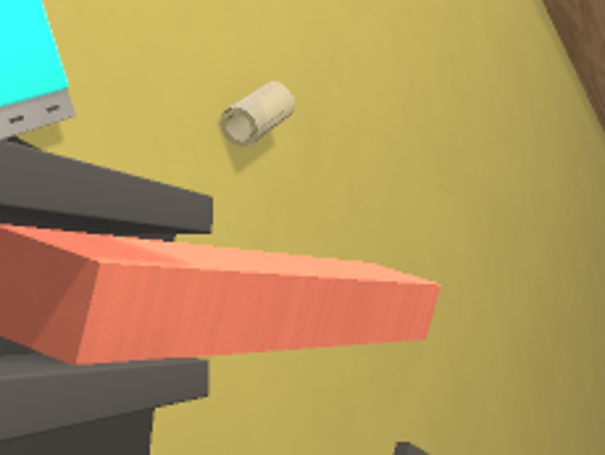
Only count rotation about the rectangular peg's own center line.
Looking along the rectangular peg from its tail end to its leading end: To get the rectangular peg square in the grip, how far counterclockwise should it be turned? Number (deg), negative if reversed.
+15

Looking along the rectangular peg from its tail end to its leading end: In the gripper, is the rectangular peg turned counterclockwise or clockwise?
Clockwise
